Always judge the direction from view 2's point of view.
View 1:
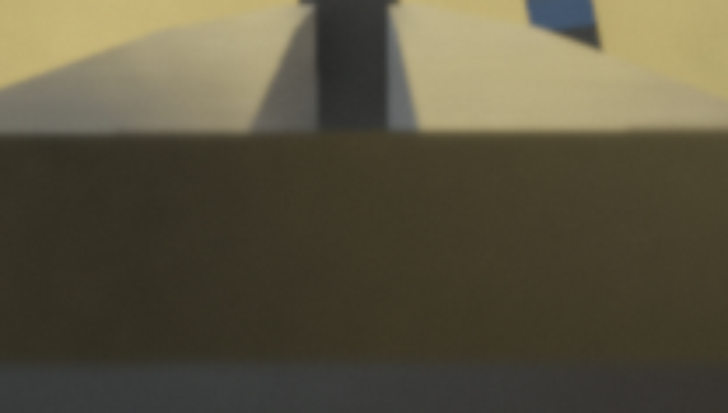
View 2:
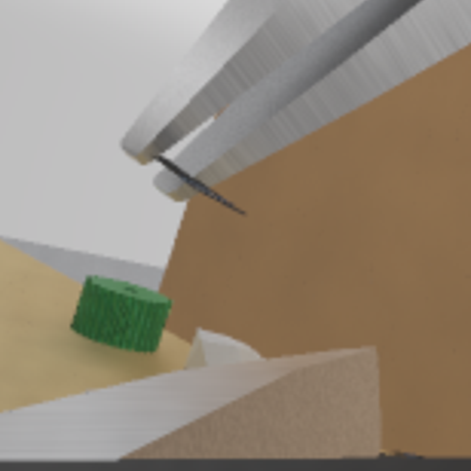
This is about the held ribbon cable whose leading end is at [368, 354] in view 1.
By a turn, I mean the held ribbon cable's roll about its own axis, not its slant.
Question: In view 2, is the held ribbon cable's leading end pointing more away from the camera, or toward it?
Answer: Toward

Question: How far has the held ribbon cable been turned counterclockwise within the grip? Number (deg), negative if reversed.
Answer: 20

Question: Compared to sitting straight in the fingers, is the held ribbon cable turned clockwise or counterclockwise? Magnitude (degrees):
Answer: Counterclockwise, 20°
